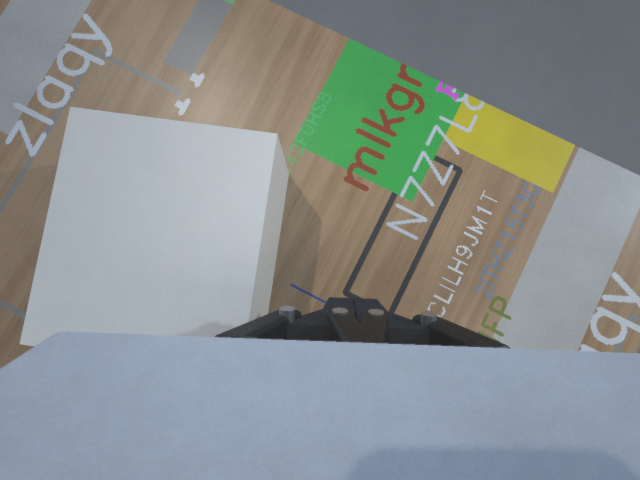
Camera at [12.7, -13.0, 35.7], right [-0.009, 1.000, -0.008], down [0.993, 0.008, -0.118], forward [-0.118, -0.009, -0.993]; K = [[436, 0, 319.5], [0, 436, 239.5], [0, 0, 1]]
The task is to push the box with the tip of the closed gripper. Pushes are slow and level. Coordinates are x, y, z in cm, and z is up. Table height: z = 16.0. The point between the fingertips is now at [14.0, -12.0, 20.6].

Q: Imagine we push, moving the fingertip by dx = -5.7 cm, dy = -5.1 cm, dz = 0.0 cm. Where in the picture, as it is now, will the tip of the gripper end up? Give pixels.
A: [207, 166]

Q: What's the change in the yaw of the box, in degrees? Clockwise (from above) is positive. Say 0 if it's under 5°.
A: -21
